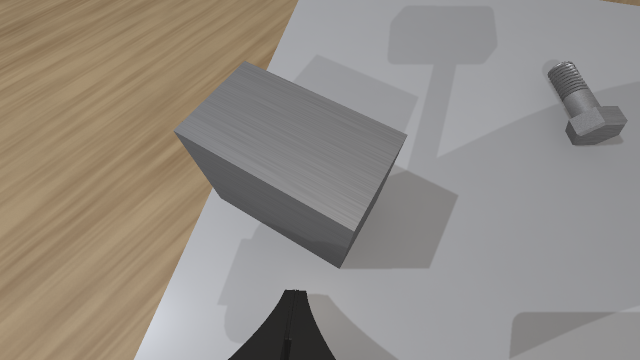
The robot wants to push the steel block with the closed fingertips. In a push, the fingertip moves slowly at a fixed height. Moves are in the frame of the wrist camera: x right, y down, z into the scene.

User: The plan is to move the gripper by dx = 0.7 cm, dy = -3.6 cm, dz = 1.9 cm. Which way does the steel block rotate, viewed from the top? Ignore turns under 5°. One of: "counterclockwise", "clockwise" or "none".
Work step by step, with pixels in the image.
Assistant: The push goes from [295, 301] to [310, 222].
In the image, it goes mostly up.
The center of mass is at [295, 172]. Projected to the push's height, it's at [297, 192].
The push's line passes right of the center of mass.
Pushing up, right of the center of mass, turns it counterclockwise.
Answer: counterclockwise
